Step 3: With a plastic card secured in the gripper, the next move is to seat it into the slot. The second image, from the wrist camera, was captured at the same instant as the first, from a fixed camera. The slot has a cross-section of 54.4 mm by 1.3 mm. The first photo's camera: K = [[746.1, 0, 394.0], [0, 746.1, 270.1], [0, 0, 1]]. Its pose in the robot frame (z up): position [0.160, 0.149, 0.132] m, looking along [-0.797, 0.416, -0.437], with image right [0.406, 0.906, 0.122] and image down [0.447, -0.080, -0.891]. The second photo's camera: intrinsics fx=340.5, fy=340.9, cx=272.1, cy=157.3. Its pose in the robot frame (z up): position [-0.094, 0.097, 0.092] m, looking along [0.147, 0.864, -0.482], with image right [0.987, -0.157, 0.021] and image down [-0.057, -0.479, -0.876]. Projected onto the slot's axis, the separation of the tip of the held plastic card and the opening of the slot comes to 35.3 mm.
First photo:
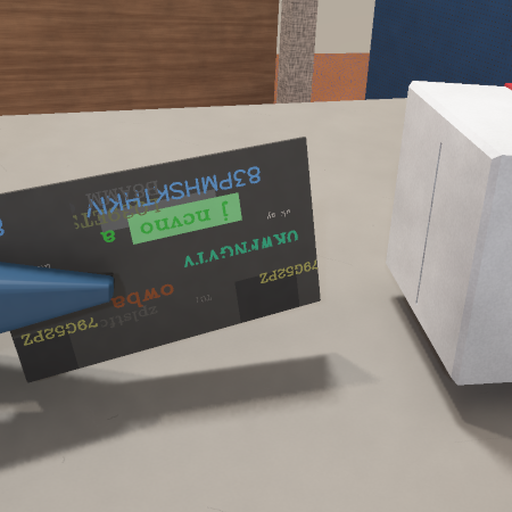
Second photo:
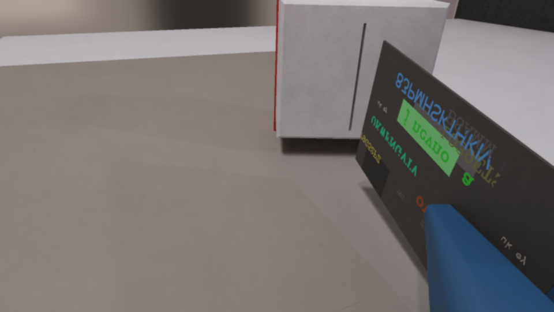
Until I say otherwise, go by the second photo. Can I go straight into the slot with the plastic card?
Not yet. Tilt the plastic card's tail end 11.6 deg to the left and 9.4 deg toward the top of the picture, pivoting on its leading end. Move the plastic card 3.1 mm to the right. Then guide it straight in.
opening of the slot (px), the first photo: [428, 227]
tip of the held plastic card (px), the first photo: [313, 223]
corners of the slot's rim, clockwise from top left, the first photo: [440, 145], [441, 146], [417, 302], [416, 300]
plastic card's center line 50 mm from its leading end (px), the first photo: [142, 263]
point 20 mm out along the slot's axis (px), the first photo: [365, 227]
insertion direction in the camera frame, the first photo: [0.96, -0.01, 0.29]
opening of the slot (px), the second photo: [356, 81]
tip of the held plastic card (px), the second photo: [368, 106]
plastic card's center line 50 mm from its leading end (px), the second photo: [439, 189]
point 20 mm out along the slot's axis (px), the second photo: [366, 94]
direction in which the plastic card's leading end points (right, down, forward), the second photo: [-0.21, -0.61, 0.77]
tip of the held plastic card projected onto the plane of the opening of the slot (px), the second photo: [350, 81]
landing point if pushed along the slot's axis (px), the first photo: [425, 224]
